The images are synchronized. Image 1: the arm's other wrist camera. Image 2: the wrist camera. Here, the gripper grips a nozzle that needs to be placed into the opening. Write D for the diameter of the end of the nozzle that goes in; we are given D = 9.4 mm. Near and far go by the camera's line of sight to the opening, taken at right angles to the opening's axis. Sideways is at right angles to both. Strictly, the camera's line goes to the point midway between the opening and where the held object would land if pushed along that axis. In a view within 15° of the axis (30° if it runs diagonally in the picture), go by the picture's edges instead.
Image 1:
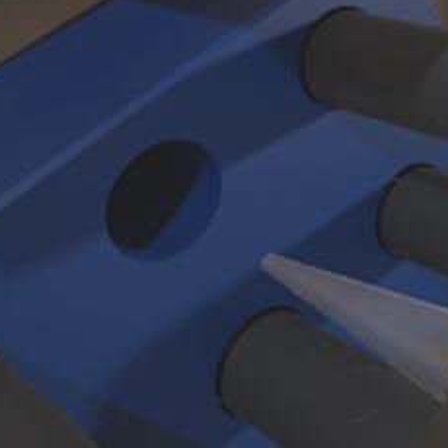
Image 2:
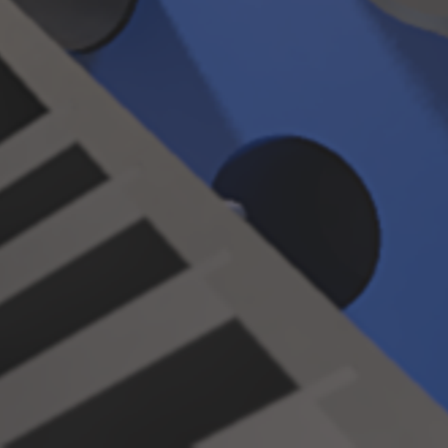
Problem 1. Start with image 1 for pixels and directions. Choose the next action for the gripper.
It's lined up and straight, so push it straight in.
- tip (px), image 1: (267, 261)
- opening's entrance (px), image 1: (166, 200)
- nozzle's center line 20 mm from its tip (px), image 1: (369, 313)
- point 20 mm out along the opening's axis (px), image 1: (246, 239)
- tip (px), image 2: (234, 214)
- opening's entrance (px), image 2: (290, 225)
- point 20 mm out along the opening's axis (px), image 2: (222, 236)
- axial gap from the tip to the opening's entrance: 22.8 mm
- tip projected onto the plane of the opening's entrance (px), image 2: (310, 205)
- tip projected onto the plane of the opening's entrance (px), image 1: (175, 215)

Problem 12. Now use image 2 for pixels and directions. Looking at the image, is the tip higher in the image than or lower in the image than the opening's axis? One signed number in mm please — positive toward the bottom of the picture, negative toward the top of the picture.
-1.5
